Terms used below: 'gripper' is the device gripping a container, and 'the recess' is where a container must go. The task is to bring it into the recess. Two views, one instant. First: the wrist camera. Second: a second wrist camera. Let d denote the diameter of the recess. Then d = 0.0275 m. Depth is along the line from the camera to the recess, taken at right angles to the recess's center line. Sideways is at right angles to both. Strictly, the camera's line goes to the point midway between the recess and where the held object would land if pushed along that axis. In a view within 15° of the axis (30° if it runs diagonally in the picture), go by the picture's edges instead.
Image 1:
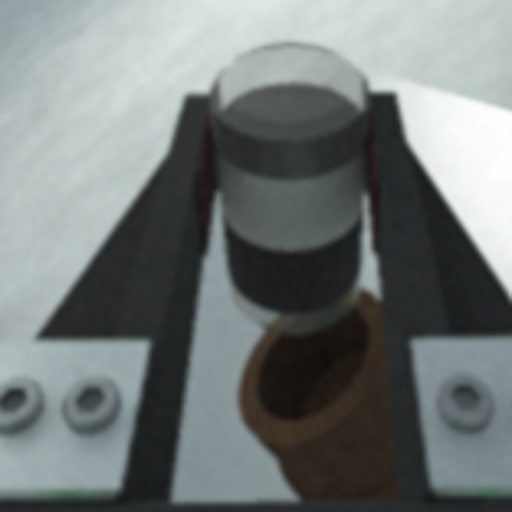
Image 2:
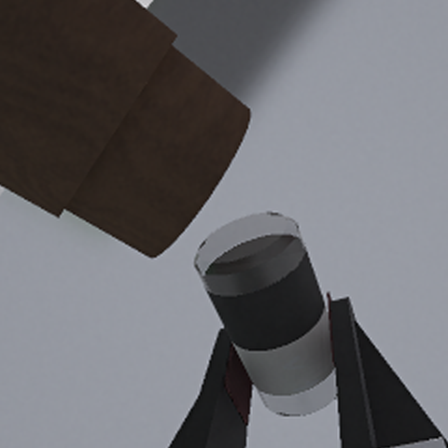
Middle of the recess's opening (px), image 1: [311, 358]
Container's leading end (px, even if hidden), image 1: [295, 283]
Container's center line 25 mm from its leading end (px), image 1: [292, 193]
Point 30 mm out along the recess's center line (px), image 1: [230, 263]
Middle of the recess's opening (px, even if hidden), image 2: [196, 182]
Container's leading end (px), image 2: [242, 235]
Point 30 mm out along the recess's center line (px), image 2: [303, 255]
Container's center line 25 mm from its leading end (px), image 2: [276, 316]
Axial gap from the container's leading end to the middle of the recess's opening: 16.7 mm
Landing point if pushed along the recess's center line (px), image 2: [181, 195]
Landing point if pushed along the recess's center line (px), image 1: [337, 334]
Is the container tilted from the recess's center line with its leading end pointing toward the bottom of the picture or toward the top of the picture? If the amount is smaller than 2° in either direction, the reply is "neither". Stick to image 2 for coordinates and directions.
Up
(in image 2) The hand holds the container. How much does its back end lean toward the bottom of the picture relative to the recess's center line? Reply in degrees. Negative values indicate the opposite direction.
+31.0
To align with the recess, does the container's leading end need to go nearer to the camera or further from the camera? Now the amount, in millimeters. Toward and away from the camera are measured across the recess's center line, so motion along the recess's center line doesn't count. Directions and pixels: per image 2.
5.8 mm nearer
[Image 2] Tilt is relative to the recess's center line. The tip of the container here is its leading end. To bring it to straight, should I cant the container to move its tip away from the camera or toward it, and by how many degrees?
Tip away from the camera, 9.0°
